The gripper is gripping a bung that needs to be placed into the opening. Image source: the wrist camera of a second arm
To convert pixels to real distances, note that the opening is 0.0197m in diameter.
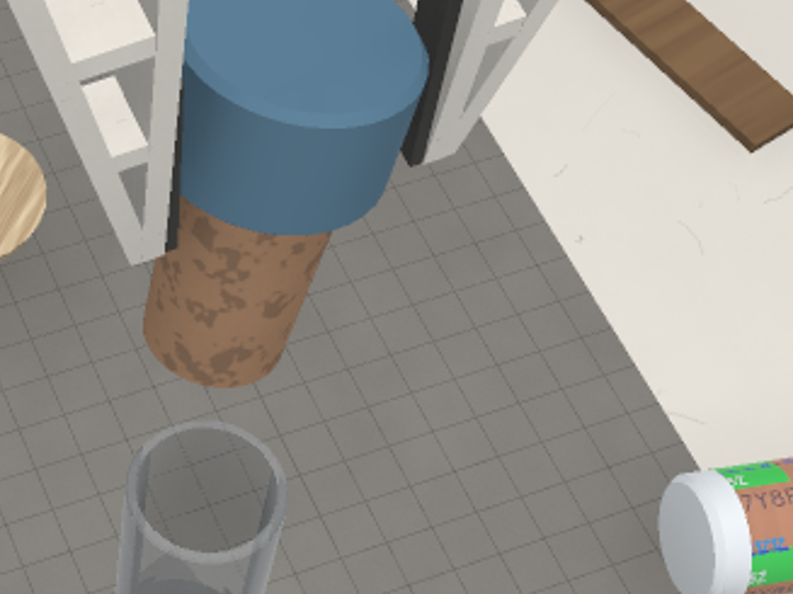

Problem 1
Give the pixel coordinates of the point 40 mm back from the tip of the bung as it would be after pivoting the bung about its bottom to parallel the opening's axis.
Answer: (247,117)
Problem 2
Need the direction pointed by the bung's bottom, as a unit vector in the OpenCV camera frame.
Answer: [-0.13, 0.60, 0.79]
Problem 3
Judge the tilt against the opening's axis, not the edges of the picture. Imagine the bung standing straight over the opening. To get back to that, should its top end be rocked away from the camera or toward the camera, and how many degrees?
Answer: Toward the camera, 10 degrees.
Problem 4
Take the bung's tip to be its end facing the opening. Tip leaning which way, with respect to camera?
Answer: Toward the camera.
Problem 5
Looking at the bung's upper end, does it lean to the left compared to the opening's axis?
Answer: no
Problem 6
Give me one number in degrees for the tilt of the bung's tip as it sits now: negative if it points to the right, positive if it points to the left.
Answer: +5°
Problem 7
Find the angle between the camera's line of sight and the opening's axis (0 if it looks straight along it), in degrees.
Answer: 29 degrees
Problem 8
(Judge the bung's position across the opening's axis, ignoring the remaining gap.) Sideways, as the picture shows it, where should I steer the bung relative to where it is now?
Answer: Further right
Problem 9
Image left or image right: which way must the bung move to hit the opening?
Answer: Image right
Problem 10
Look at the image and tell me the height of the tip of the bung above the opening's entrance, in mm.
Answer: 33.1 mm
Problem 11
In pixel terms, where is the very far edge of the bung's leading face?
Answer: (220,283)
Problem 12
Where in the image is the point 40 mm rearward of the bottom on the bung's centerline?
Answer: (290,76)
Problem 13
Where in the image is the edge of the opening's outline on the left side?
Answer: (136,477)
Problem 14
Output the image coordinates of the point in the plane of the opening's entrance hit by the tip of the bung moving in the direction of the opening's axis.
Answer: (192,465)
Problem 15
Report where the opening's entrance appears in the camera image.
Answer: (206,489)
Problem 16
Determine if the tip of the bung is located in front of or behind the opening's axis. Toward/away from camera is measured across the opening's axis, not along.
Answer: behind
